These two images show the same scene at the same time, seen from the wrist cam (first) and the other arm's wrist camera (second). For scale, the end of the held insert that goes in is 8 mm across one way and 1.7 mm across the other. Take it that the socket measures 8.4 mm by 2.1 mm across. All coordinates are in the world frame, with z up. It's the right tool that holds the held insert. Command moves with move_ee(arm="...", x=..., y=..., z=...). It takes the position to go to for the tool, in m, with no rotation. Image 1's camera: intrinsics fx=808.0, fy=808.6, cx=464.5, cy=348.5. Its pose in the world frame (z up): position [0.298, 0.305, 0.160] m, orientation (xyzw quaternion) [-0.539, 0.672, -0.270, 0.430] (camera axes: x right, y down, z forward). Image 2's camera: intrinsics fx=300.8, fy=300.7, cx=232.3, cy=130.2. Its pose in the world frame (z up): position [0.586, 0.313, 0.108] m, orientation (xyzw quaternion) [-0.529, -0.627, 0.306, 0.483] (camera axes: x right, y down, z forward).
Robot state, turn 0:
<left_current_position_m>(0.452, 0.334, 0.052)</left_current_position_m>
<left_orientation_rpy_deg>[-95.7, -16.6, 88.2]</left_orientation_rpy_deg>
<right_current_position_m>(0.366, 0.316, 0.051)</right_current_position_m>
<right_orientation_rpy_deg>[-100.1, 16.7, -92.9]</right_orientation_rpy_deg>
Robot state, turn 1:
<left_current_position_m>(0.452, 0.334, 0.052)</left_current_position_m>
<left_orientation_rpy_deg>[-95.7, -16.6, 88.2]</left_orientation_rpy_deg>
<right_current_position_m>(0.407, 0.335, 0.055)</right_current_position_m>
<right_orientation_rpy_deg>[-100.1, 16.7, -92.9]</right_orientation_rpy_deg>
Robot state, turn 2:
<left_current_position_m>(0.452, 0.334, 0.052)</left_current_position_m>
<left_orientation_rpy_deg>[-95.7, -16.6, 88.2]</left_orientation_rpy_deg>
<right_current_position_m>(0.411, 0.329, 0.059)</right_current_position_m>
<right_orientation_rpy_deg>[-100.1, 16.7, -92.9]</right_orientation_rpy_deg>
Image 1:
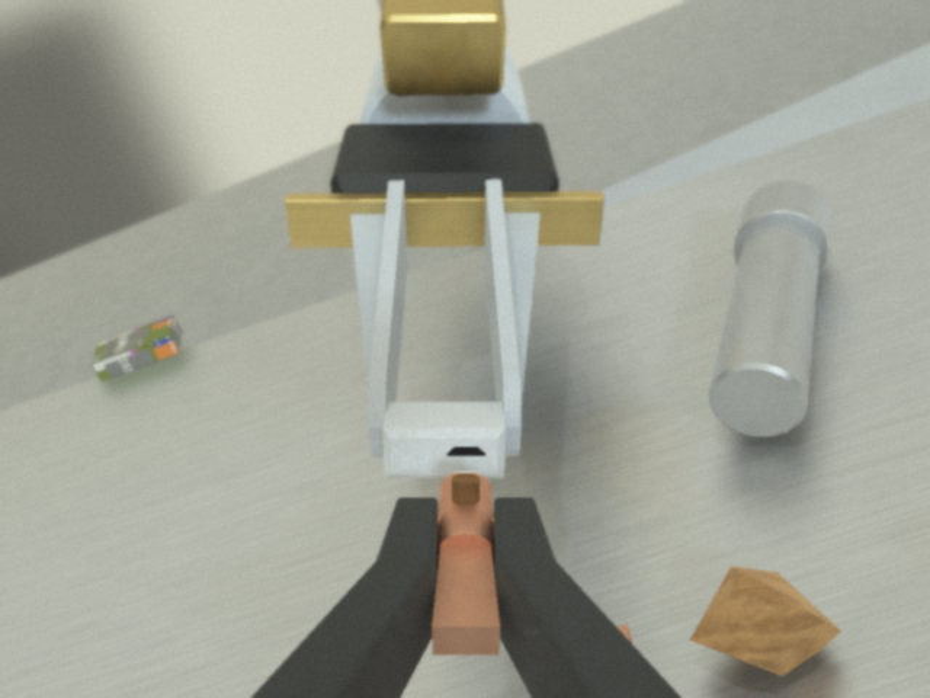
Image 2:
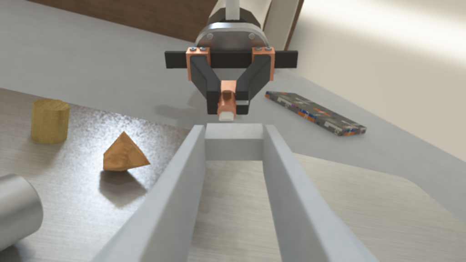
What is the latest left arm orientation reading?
[-95.7, -16.6, 88.2]
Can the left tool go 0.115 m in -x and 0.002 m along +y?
move_ee(arm="left", x=0.337, y=0.336, z=0.052)
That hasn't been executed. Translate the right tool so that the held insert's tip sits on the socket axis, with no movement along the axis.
move_ee(arm="right", x=0.411, y=0.329, z=0.059)
